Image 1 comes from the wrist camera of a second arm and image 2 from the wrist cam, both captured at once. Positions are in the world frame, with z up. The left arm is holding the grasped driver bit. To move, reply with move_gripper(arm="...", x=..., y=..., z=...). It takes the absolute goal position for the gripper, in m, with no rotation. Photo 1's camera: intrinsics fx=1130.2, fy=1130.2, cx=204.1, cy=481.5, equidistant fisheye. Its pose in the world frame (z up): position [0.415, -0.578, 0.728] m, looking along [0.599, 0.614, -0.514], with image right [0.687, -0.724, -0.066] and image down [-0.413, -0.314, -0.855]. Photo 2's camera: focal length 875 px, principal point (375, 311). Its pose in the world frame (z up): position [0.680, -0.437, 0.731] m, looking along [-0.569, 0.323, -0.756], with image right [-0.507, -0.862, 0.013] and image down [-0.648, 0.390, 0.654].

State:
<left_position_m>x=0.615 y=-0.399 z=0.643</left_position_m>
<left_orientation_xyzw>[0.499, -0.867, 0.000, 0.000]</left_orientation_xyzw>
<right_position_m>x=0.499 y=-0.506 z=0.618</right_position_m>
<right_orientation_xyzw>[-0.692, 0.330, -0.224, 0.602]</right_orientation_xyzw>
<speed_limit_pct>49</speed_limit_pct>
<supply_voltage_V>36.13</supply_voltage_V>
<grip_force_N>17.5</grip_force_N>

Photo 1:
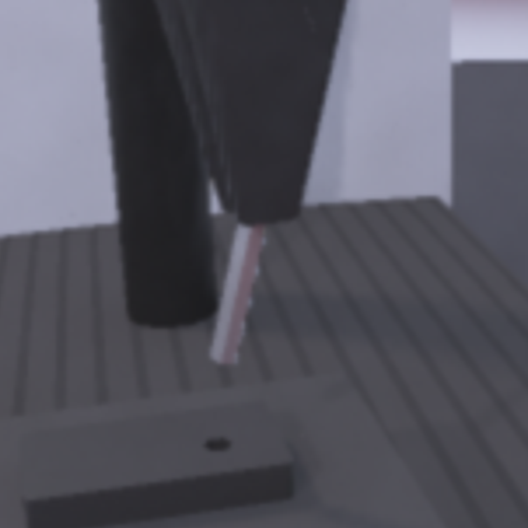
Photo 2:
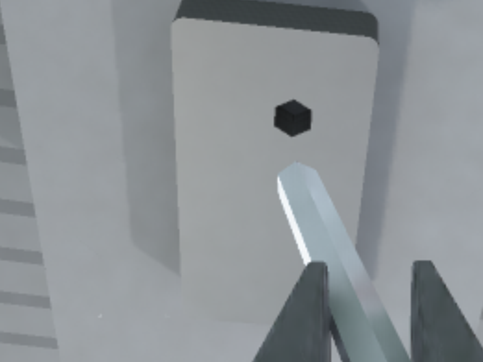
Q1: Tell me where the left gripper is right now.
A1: x=0.615 y=-0.399 z=0.643
